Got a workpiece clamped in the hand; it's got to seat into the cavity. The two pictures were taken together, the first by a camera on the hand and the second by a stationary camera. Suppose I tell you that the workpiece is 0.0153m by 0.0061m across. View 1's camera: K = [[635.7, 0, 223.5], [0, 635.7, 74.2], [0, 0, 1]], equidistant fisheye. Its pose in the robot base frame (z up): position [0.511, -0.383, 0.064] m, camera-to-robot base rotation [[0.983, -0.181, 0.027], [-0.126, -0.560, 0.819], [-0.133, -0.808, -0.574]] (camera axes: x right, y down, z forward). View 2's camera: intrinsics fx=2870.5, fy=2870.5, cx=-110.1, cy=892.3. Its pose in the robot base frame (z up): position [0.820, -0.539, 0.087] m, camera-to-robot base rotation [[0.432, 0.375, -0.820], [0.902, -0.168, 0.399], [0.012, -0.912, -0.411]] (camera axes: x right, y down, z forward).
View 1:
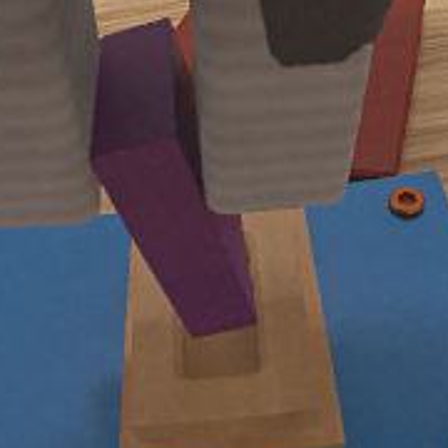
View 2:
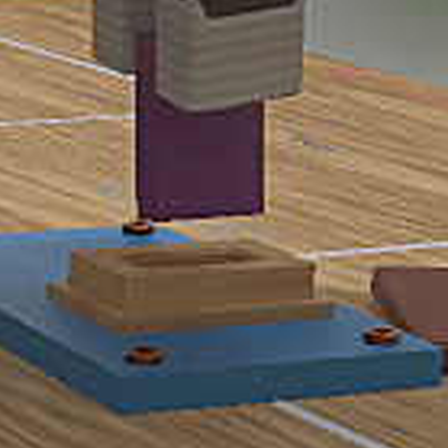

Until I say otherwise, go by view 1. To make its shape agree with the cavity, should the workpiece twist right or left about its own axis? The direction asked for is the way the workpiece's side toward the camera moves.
left
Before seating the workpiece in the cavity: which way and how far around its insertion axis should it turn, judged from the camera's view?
clockwise 3.0°
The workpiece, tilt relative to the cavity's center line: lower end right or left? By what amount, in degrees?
right, 7.4°
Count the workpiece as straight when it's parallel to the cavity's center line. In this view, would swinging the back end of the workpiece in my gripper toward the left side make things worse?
Yes
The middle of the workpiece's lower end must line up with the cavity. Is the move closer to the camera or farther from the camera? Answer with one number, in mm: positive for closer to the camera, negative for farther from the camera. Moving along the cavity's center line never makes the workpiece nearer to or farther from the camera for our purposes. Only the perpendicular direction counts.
0.4
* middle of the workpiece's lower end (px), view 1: (216, 265)
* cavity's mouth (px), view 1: (217, 301)
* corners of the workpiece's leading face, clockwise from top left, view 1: (181, 214), (238, 200), (258, 324), (191, 339)
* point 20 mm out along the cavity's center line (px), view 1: (180, 157)
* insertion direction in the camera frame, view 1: [0.13, 0.81, 0.57]
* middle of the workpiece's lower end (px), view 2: (200, 217)
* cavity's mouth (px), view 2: (191, 257)
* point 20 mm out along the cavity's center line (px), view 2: (200, 95)
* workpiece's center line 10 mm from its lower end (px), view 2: (199, 135)
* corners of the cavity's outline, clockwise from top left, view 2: (119, 256), (236, 247), (263, 259), (144, 267)
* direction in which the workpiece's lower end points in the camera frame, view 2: [0.04, 0.95, 0.30]
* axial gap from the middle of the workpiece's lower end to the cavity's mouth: 5.2 mm
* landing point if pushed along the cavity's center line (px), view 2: (197, 258)
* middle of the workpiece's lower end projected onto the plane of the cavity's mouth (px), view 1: (224, 295)
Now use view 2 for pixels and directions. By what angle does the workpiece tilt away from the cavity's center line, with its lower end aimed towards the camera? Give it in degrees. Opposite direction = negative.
6.5
